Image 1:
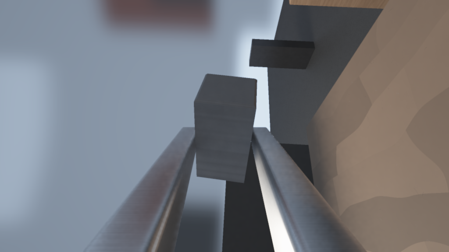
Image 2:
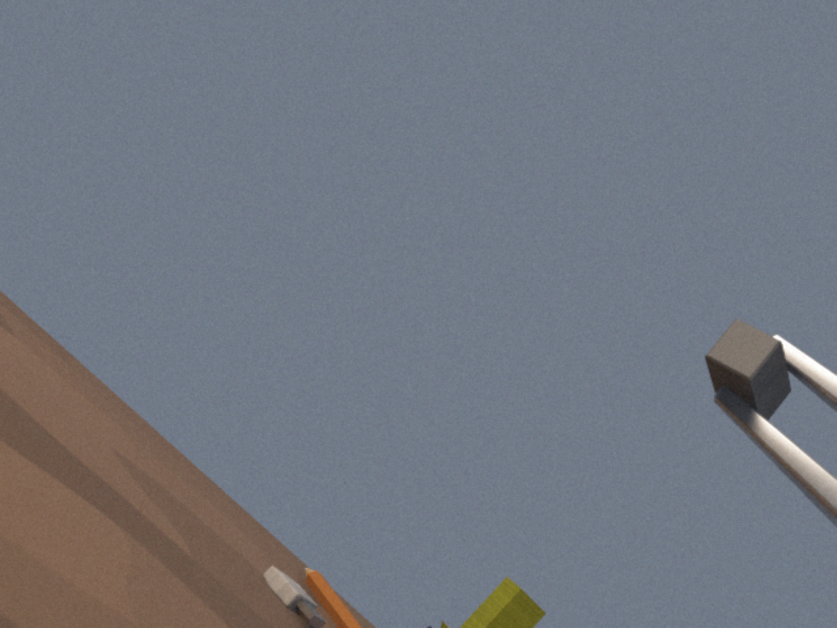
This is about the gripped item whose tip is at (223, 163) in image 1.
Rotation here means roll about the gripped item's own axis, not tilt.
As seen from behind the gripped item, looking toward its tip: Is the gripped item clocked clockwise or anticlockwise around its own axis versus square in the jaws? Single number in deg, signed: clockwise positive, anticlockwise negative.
7.3

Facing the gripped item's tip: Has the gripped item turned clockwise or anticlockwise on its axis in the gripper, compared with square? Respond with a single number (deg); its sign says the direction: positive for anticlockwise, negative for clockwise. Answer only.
7.3

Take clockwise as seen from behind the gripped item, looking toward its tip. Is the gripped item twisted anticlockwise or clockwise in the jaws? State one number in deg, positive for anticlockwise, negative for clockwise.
-7.3
